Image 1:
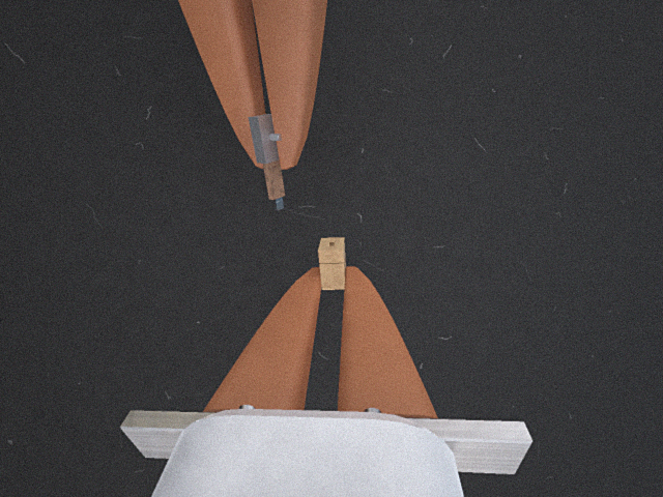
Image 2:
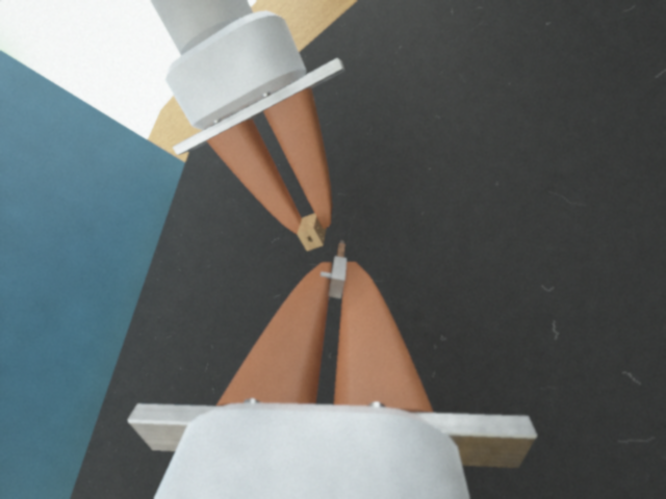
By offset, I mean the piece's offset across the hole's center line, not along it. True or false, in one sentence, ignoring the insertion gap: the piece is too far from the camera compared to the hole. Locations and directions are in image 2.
False, it is not too far from the camera.
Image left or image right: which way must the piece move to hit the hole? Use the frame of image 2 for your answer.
Image left
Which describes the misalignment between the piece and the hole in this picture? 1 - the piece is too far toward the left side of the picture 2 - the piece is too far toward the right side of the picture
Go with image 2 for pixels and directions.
2
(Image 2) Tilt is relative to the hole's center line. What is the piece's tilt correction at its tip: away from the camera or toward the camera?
The tip needs 2° toward the camera.
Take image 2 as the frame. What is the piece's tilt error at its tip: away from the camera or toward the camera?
The tip is off by 2° away from the camera.
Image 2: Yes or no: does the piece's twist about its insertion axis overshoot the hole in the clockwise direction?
Yes
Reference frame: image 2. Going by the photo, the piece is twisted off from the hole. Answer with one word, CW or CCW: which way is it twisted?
CW
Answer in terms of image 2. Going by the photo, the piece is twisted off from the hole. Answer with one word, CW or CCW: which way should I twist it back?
CCW
